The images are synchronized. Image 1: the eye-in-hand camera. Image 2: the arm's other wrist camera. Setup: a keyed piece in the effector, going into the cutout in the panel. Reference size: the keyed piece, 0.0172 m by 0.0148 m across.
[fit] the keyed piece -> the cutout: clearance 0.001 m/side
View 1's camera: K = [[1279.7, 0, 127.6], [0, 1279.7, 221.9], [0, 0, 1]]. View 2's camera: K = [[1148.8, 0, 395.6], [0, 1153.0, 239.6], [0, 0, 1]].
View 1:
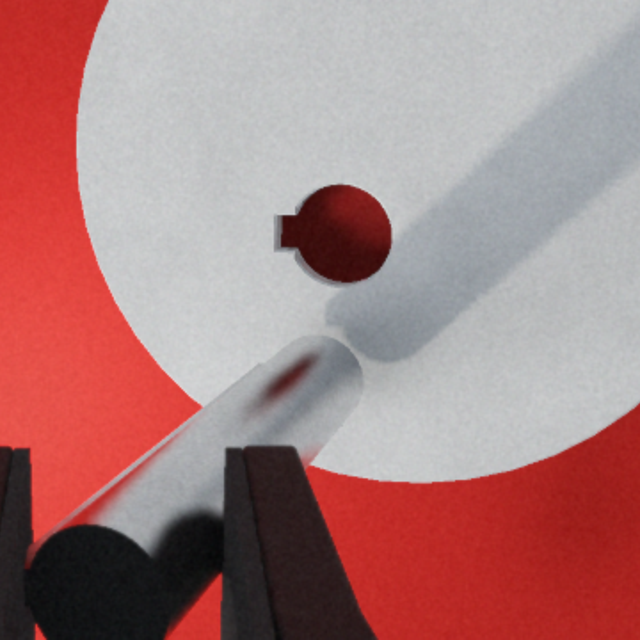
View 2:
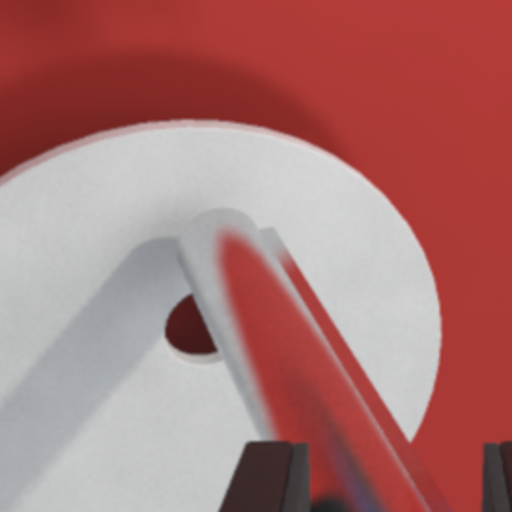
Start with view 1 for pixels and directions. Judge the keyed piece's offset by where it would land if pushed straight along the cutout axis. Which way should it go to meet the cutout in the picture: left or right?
Right
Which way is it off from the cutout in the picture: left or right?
Left
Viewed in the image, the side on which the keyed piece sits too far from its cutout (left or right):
Left
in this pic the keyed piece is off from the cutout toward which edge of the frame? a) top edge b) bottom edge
b
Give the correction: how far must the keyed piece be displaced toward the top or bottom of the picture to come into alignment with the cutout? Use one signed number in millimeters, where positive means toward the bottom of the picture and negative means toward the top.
-22 mm
